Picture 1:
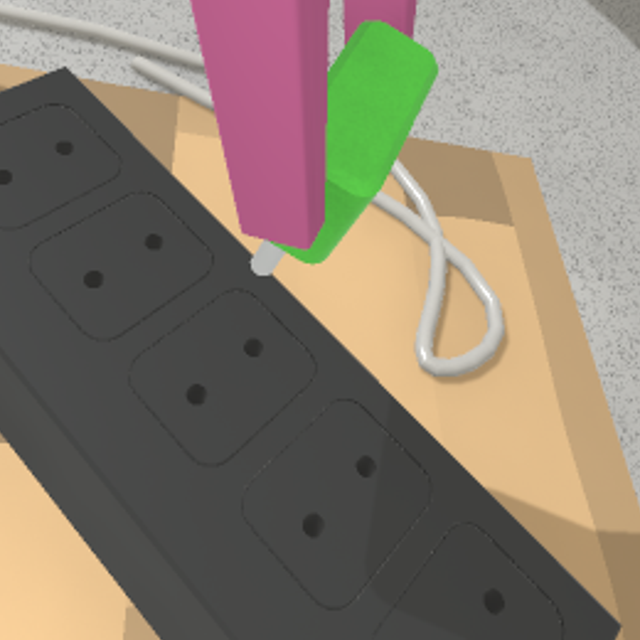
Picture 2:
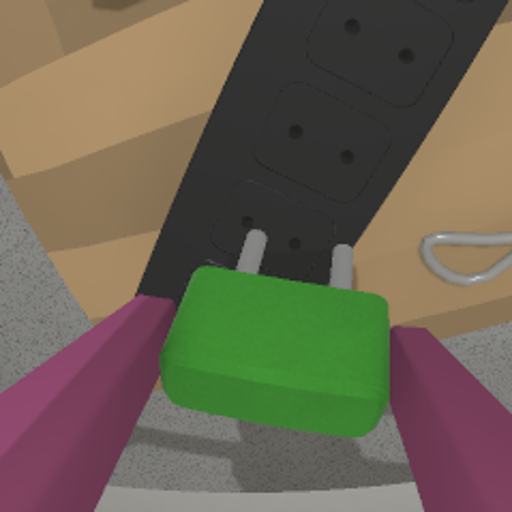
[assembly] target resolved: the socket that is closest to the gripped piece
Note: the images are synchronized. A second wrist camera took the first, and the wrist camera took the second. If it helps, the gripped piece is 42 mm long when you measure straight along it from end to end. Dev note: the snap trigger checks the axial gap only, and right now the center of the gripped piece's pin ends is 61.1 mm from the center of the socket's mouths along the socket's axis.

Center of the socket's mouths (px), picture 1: [226, 370]
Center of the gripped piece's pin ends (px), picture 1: [283, 229]
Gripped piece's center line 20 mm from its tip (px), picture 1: [321, 171]
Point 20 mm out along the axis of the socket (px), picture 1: [246, 328]
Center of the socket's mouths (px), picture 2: [321, 144]
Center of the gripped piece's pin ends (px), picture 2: [300, 243]
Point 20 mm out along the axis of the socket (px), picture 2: [320, 170]
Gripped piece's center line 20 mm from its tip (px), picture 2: [287, 309]
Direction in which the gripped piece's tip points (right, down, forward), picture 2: [0.14, -0.52, 0.84]
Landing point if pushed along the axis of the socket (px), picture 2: [310, 139]
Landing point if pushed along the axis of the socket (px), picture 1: [213, 380]
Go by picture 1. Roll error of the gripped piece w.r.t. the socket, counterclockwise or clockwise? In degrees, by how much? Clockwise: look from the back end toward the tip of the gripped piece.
19.7° counterclockwise
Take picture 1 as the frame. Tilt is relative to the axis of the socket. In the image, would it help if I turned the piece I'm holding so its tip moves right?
Yes
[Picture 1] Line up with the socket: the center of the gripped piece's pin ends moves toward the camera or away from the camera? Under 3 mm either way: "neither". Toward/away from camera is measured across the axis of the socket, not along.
Away
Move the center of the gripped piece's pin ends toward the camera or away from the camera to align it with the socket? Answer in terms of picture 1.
Away
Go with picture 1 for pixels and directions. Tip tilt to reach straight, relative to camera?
3.3° toward the camera.
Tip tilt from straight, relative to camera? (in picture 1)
3.3° away from the camera.
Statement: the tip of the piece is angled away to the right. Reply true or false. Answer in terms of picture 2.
true
